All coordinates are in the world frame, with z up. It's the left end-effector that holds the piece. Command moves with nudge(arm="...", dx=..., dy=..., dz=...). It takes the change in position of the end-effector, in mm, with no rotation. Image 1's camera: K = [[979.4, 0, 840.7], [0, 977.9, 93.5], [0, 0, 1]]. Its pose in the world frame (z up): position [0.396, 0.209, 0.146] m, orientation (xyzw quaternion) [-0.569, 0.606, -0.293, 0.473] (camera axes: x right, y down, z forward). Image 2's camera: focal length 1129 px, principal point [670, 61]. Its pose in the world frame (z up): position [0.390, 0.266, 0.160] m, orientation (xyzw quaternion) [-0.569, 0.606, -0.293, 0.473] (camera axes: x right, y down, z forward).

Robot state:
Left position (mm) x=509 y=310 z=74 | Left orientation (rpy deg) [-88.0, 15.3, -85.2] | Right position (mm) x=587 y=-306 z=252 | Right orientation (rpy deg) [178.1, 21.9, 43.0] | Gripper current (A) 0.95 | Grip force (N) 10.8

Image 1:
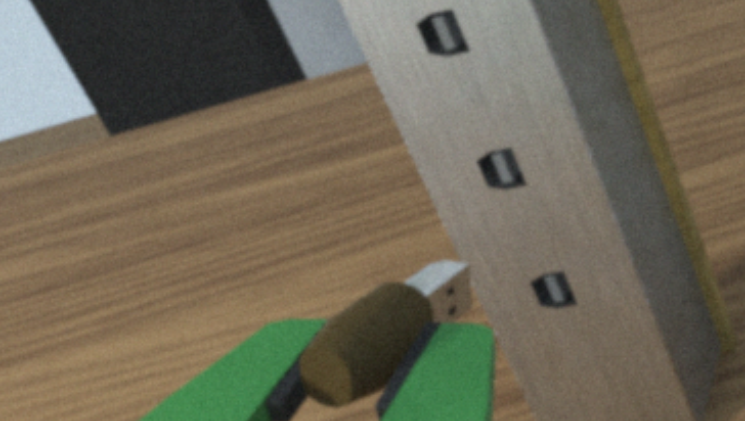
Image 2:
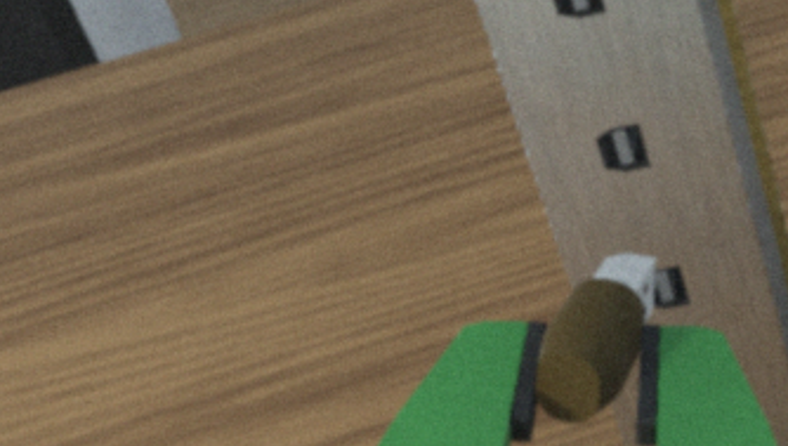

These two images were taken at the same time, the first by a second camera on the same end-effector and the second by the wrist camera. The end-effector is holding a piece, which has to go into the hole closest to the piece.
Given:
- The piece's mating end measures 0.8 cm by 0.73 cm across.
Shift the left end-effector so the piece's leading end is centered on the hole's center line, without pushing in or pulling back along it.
nudge(arm="left", dx=0, dy=3, dz=4)
